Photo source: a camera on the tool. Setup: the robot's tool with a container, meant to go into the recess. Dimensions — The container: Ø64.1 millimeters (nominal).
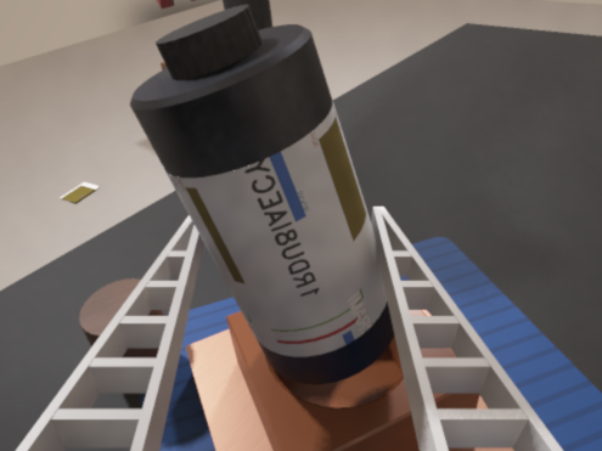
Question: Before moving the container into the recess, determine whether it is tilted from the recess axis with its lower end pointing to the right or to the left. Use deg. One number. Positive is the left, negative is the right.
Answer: -13.7
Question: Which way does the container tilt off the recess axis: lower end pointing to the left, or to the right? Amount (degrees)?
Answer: 13.7° right
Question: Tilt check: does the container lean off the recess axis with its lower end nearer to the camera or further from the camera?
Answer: nearer
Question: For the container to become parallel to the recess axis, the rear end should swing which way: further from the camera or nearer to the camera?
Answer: nearer
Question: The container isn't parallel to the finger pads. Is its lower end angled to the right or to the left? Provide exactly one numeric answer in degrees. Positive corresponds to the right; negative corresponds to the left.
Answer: +19.2
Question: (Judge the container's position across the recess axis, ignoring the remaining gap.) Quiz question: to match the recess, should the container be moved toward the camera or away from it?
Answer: Away from it
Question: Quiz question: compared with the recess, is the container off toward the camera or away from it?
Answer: Toward it
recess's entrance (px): (337, 339)
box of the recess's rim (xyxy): [268, 289, 408, 404]
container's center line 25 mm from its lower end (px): (313, 287)
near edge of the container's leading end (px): (331, 381)
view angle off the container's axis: 45.2°
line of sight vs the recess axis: 38.4°
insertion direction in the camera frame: [0.10, 0.83, 0.55]
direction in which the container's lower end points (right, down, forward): [0.33, 0.82, 0.47]
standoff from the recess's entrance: 14.2 mm
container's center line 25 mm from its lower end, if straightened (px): (326, 287)
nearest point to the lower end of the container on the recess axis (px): (336, 320)
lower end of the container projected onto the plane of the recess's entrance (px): (331, 345)
